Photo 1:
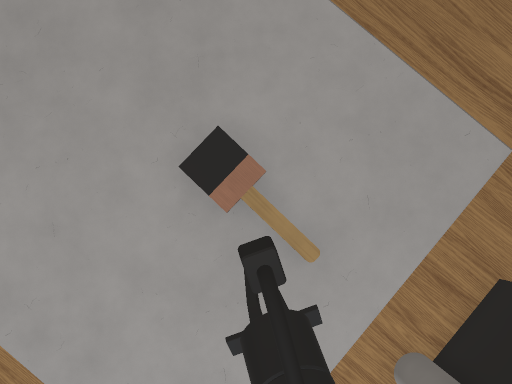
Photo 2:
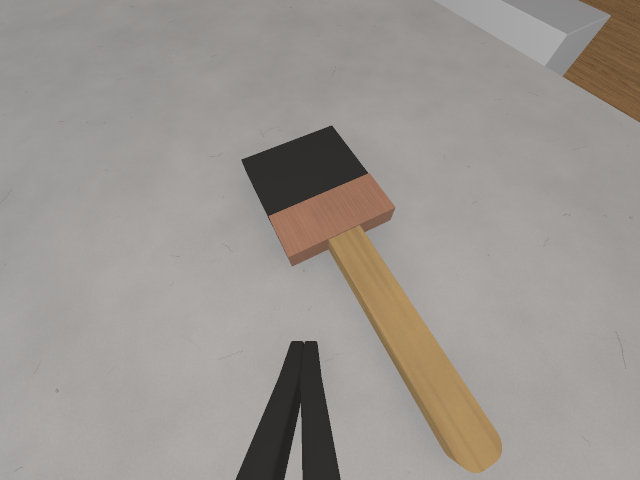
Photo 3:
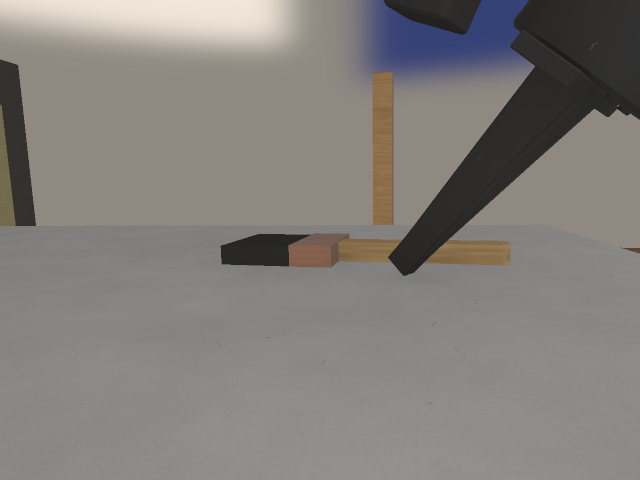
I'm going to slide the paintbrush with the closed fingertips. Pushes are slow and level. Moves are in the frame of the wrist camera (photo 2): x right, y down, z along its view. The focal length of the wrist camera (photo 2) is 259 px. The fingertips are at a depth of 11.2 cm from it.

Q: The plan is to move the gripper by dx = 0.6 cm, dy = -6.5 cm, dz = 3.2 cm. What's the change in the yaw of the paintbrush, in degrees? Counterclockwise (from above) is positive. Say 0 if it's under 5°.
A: -14

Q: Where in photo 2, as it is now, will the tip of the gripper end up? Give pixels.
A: (319, 212)

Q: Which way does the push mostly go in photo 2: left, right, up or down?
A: up

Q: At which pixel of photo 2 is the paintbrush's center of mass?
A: (338, 228)

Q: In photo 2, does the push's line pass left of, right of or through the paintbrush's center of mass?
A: Left of it
